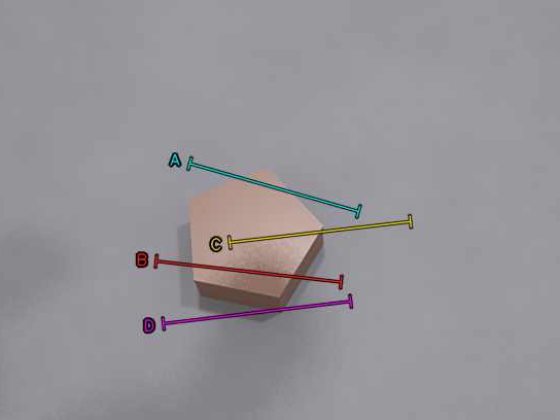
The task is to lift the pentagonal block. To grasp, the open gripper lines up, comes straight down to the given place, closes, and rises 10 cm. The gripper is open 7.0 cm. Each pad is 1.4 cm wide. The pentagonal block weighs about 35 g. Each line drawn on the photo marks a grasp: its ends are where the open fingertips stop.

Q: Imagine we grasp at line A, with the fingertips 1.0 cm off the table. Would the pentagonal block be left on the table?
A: Yes.
